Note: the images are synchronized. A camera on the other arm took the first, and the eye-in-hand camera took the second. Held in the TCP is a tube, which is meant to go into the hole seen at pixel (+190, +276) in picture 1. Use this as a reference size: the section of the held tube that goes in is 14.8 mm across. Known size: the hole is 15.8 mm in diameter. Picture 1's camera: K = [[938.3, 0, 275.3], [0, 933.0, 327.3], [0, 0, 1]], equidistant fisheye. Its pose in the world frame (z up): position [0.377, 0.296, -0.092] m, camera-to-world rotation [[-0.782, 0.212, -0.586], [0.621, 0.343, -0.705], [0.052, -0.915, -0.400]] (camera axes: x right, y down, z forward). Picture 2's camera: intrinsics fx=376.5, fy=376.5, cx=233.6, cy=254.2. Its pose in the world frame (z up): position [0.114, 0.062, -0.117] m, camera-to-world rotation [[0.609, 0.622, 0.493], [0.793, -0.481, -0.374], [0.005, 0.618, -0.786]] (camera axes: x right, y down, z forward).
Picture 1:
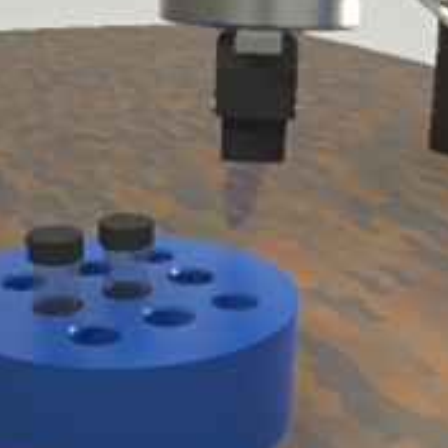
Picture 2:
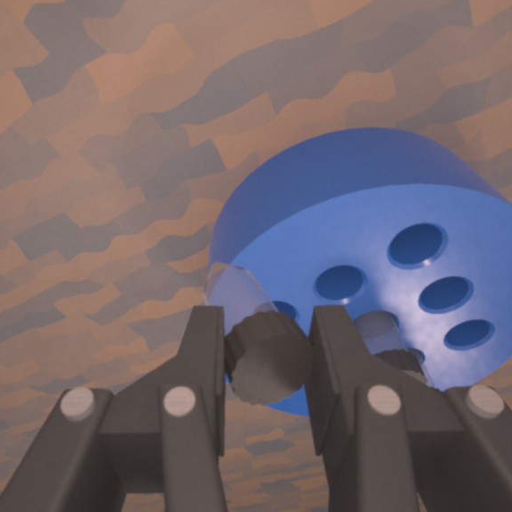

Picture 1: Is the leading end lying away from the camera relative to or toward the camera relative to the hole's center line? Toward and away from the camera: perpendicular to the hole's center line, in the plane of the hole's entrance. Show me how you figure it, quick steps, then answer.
Picture 1: leading end at [232, 226], hole at [190, 276]
Picture 2: leading end at [216, 267], hole at [340, 285]
Let g be the gap along the axis, d the offset away from picture 1's camera, and s the offset to the right in picture 1
s ≈ 15.0 mm
In picture 1 it looks 19.8 mm out along the axis: 0.94 g + 0.35 d - 0.01 s = 19.8
In picture 2 it looks -32.1 mm across the axis (right is positive): -0.94 d + 0.35 s = -32.1
Solving: g = 6.4 mm, d = 39.7 mm
Final answer: Away
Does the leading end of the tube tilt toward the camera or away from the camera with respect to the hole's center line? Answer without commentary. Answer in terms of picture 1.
Away
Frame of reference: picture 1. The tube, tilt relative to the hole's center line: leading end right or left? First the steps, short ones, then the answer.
Leading end at [232, 226]
20 mm back along its center line: [243, 184]
If it were straight, that would be at [234, 177]
The difference has a component of 8.7 px right
At about 2.62 px/mm, that's 8.7 / 2.62 = 3.3 mm
Its rear end leans asin(3.3 / 20) = 9° that way, so its leading end points left
Final answer: Left
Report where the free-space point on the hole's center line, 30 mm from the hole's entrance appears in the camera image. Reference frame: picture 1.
[192, 194]
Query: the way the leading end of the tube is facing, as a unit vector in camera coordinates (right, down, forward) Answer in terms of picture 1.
[-0.23, 0.73, 0.64]
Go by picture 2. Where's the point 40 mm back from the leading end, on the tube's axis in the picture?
[267, 357]
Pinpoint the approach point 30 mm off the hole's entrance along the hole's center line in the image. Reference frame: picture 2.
[365, 361]
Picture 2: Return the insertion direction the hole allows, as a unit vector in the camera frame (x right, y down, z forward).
[0.00, -0.62, 0.79]
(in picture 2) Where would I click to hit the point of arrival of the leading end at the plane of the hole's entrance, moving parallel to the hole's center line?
[217, 254]
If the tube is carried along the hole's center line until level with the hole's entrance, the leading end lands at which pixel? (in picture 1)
[232, 241]
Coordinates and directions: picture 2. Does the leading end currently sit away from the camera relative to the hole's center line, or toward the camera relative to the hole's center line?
Toward
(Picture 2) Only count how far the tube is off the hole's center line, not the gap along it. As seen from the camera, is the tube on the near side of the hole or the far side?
near
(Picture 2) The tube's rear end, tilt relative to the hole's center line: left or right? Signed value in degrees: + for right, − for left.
19
